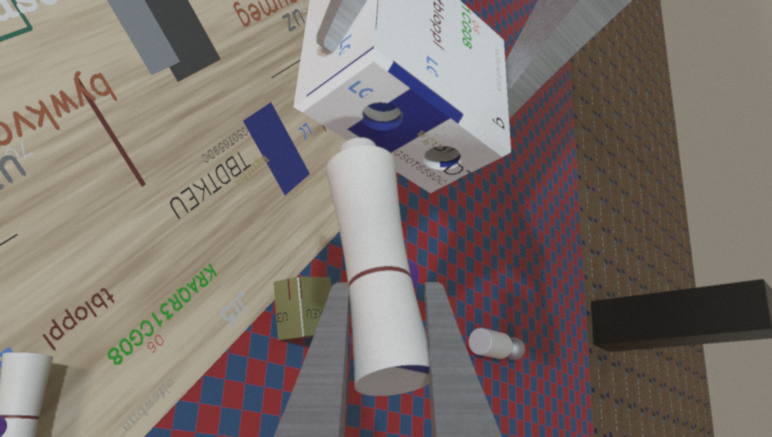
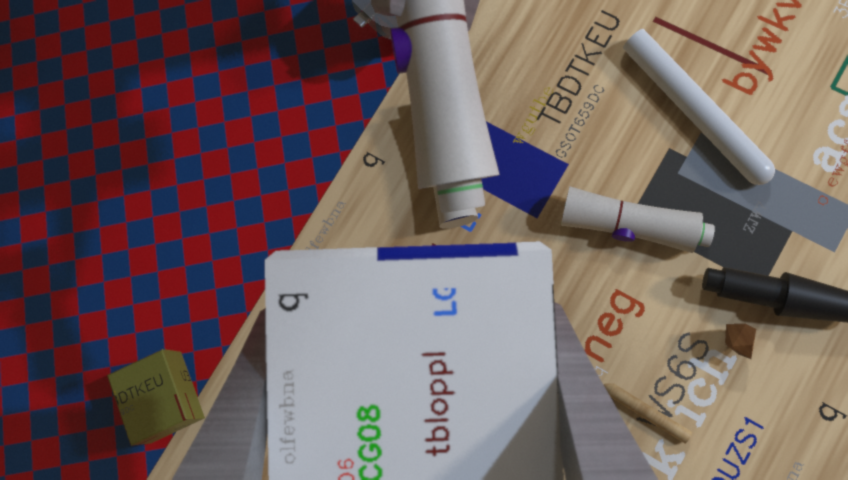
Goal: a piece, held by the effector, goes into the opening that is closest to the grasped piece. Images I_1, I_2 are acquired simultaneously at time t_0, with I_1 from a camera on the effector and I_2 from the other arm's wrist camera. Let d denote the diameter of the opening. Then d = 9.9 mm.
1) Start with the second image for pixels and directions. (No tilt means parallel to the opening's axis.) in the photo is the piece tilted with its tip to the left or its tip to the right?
right
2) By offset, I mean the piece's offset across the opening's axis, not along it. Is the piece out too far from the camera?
Yes
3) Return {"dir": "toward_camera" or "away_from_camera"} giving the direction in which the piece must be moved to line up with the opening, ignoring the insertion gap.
{"dir": "toward_camera"}
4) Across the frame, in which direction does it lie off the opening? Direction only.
right
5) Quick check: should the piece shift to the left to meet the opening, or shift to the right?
It should shift to the left.
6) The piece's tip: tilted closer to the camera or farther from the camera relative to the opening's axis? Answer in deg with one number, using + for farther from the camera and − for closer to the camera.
9
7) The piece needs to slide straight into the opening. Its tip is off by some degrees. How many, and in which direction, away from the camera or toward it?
9 degrees, away from the camera.
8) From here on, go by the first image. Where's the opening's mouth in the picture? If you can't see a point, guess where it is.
(381, 116)
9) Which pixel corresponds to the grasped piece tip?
(357, 149)
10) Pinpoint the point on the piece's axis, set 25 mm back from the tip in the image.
(371, 232)
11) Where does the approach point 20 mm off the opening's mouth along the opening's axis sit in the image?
(377, 180)
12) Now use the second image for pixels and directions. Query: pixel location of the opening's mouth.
(455, 250)
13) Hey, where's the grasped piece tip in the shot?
(463, 209)
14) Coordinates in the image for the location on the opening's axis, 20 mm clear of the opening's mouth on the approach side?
(451, 153)
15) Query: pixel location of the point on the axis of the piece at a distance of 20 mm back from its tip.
(447, 115)
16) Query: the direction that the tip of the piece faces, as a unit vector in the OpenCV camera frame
[0.17, 0.98, 0.05]
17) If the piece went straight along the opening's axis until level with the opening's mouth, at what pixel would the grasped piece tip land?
(465, 252)
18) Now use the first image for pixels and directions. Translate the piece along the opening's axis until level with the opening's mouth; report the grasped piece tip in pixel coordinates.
(359, 121)
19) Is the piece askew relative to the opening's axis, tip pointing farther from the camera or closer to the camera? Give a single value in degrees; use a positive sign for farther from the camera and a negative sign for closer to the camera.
1
